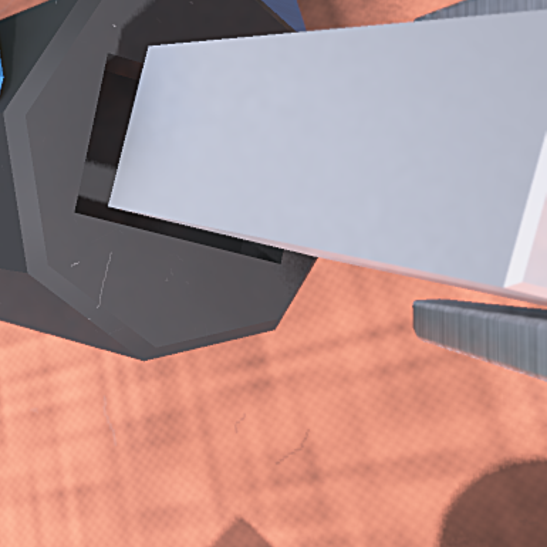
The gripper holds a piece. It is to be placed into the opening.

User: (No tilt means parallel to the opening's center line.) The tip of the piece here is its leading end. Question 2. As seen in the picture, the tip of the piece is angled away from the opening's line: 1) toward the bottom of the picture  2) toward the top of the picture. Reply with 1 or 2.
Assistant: 2
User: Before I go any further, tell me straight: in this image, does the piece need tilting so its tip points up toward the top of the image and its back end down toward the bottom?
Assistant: No
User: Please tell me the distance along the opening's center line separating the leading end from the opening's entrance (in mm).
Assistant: 10.7 mm
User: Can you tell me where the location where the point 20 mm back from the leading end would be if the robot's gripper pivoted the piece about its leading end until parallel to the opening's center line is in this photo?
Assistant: (358,147)
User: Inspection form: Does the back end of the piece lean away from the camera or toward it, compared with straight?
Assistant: The back end leans 2° toward the camera.
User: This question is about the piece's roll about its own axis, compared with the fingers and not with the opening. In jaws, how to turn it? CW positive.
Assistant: -14°
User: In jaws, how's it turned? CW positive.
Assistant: +14°
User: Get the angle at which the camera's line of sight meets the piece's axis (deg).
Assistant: 36 degrees
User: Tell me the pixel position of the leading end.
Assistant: (232,155)
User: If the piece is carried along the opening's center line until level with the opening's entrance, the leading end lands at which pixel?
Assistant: (180,158)
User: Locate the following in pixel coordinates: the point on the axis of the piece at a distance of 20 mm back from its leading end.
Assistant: (353,165)
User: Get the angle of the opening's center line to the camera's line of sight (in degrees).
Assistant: 36 degrees
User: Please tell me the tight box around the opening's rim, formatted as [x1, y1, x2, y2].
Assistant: [74, 52, 310, 264]
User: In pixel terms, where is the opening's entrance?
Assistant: (196,161)
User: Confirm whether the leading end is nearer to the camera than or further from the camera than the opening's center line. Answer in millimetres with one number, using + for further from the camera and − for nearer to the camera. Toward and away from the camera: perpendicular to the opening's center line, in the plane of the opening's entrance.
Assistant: -2.4
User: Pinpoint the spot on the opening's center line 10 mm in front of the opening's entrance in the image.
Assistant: (246,158)
